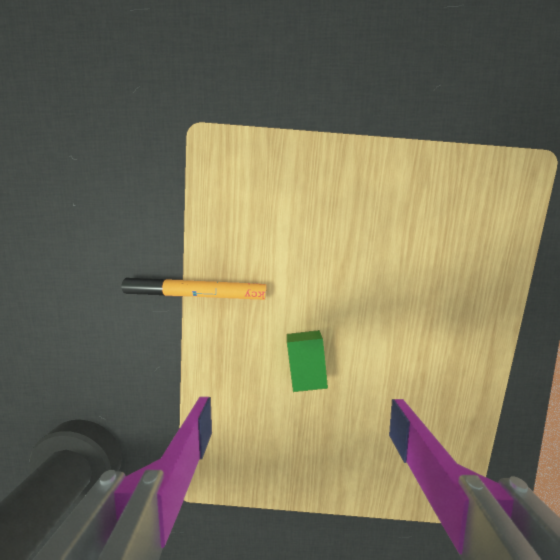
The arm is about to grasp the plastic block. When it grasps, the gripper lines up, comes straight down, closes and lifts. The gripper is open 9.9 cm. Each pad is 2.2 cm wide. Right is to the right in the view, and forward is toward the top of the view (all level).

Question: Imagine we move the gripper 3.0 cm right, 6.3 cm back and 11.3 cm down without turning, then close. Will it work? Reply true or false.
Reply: false

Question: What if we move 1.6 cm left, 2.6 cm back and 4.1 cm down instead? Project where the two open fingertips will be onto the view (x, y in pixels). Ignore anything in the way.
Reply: (206, 410) and (342, 411)

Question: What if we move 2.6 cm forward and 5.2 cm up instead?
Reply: (165, 447) and (460, 452)
